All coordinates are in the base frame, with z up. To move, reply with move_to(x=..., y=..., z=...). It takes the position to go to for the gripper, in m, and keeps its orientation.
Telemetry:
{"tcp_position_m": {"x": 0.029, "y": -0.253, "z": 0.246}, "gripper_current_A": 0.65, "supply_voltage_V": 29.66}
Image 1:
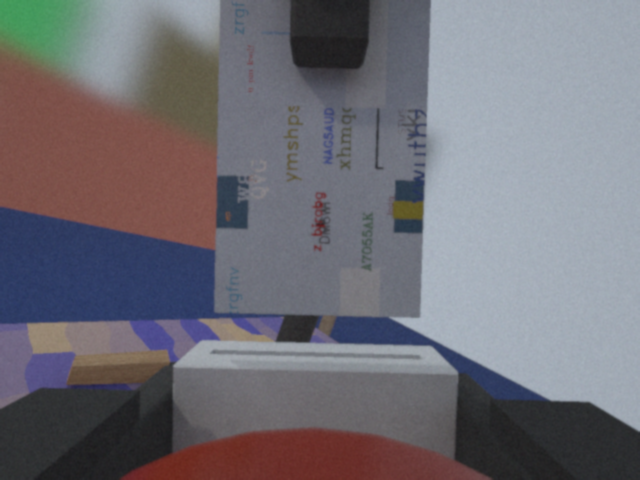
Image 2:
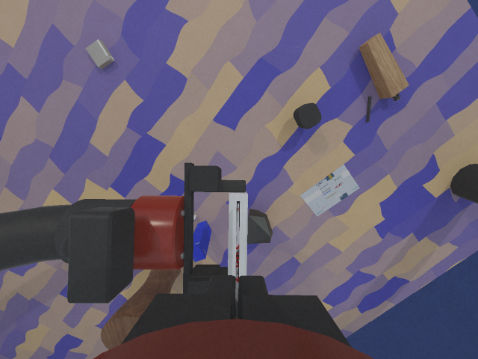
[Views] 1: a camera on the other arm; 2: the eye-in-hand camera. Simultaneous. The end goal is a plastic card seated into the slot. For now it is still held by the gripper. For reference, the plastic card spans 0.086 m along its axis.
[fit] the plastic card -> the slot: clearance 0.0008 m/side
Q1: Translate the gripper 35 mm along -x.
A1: move_to(x=-0.006, y=-0.253, z=0.246)
